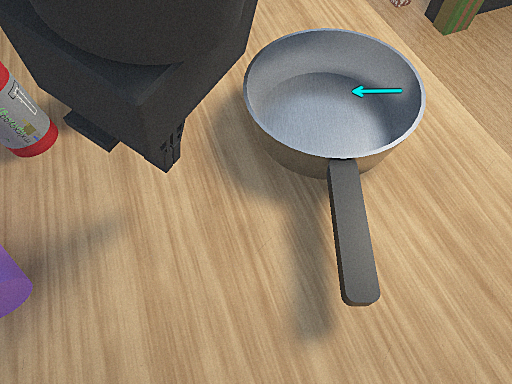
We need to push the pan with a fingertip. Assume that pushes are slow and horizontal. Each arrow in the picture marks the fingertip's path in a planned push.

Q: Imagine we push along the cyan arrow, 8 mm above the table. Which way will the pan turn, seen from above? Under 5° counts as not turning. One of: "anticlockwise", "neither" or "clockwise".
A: anticlockwise
